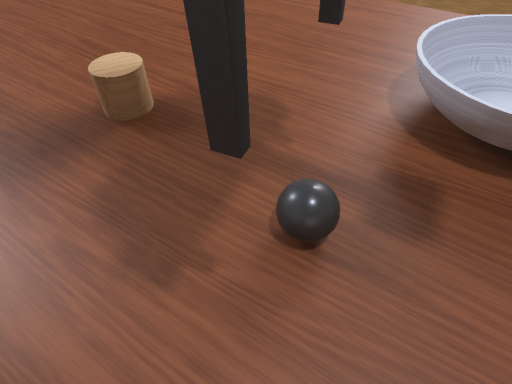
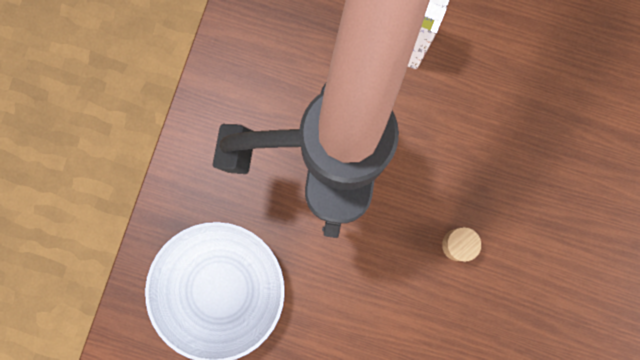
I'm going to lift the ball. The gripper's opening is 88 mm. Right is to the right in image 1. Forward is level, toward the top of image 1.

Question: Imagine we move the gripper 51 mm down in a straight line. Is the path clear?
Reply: Yes.
